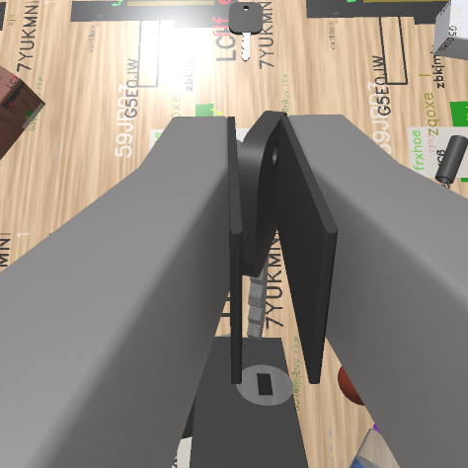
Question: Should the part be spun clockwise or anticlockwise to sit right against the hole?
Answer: anticlockwise
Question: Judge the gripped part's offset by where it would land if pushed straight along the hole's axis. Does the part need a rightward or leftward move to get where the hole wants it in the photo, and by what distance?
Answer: Rightward, 2 mm
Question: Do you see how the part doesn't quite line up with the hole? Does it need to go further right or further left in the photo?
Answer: It needs to go further right.
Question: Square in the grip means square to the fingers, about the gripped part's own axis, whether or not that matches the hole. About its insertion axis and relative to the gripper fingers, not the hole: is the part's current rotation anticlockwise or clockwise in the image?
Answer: clockwise
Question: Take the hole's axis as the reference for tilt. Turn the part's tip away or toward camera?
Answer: toward
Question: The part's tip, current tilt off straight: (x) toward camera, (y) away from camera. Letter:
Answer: y
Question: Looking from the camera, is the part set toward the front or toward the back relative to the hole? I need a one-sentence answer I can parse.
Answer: It is set toward the back.
